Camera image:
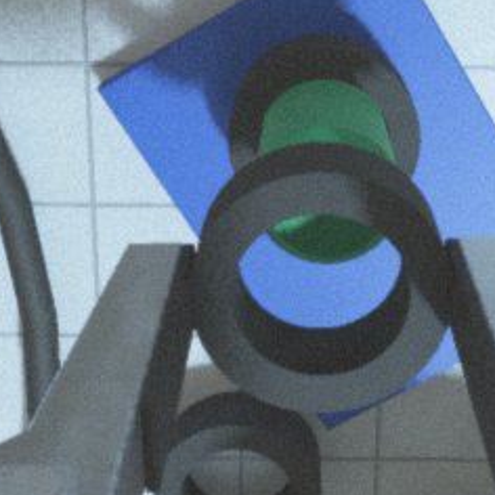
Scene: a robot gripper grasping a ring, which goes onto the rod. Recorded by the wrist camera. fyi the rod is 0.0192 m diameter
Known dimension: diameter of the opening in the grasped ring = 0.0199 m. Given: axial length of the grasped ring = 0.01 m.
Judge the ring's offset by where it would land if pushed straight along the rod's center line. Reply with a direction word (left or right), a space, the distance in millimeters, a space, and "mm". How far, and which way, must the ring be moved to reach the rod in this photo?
right 1 mm

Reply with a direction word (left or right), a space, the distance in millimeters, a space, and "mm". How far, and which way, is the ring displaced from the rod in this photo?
left 1 mm

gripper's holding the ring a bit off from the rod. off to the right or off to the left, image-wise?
to the left

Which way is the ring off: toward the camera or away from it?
Away from the camera, 4 mm.

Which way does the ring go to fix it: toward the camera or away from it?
Toward the camera, 4 mm.

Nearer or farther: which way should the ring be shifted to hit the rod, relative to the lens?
Nearer
